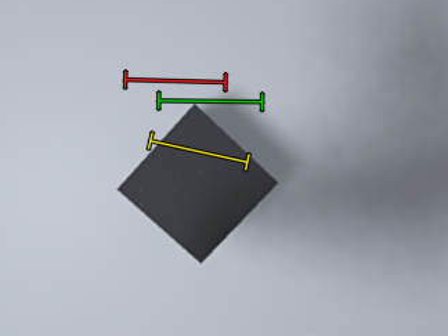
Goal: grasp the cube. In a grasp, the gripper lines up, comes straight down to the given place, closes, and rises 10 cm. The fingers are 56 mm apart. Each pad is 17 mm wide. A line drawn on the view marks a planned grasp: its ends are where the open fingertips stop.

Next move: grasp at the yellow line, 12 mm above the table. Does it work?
No
